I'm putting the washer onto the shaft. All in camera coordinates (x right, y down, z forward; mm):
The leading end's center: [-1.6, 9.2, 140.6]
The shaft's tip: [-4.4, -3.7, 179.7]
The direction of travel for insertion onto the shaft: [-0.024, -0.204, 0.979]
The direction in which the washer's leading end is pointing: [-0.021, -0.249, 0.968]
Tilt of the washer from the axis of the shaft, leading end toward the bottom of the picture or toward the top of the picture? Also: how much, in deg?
3° up
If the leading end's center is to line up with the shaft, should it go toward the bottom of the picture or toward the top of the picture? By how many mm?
4.6 mm up
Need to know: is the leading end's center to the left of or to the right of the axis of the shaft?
Right
